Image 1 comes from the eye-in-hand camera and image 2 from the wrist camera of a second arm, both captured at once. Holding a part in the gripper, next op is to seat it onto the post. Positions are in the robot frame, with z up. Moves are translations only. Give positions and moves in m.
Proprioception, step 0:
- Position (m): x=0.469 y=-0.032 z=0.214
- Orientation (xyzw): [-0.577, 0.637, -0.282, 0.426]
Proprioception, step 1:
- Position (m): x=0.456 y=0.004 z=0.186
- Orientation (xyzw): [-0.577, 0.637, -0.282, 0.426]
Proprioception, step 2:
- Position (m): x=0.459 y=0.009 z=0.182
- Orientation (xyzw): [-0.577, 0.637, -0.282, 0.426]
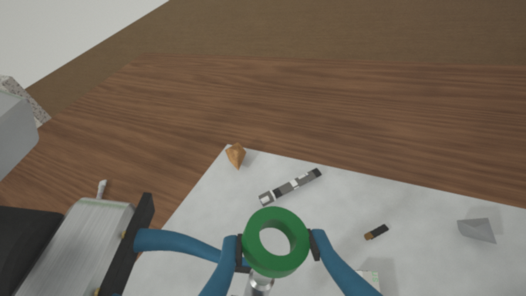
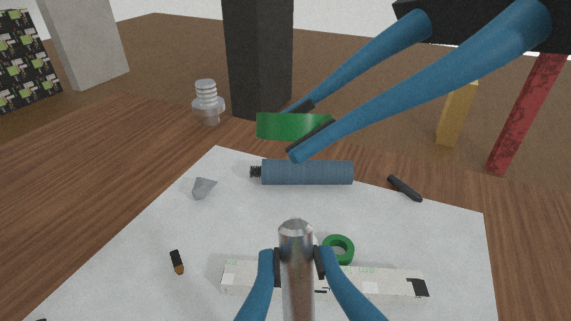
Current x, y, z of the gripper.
x=0.459 y=0.009 z=0.182
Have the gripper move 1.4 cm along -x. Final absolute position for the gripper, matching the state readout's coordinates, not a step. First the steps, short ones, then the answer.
Now at x=0.459 y=0.009 z=0.182
Move by x=-0.014 y=0.000 z=0.000
x: 0.459 - 0.014 = 0.445
y: 0.009 + 0.000 = 0.009
z: 0.182 + 0.000 = 0.182
=> x=0.445 y=0.009 z=0.182
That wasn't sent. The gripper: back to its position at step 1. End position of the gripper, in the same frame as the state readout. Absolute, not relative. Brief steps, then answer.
Now at x=0.459 y=0.009 z=0.182
Move by x=-0.003 y=-0.005 z=0.004
x: 0.459 - 0.003 = 0.456
y: 0.009 - 0.005 = 0.004
z: 0.182 + 0.004 = 0.186
=> x=0.456 y=0.004 z=0.186
